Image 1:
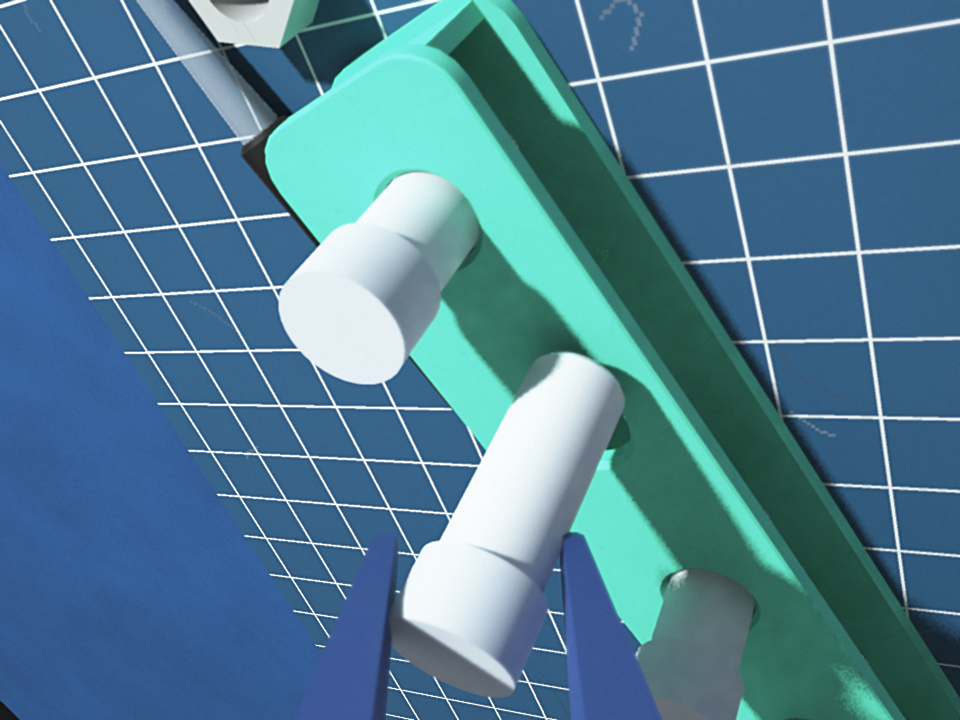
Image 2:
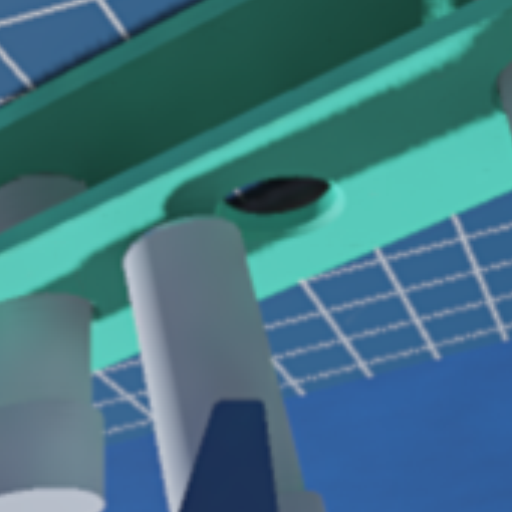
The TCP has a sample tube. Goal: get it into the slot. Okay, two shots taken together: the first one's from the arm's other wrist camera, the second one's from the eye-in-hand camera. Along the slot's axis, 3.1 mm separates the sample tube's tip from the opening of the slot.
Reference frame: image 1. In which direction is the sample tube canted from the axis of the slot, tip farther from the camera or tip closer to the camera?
closer

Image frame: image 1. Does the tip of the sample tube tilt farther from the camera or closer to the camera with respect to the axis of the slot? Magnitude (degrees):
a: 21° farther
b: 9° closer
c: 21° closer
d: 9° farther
b

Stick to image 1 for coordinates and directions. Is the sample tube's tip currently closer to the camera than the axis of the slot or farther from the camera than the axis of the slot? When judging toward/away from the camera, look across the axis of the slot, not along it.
closer

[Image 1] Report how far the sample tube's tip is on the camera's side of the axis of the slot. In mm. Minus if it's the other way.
12.5
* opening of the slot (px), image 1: (581, 430)
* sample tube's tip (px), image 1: (578, 383)
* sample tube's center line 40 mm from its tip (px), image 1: (466, 618)
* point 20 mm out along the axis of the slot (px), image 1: (537, 523)
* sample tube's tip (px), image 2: (181, 242)
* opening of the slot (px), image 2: (280, 209)
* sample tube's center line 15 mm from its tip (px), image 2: (206, 354)
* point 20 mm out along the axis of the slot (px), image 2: (296, 357)
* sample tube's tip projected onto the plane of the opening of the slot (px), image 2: (180, 220)
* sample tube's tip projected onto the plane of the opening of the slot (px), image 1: (585, 370)
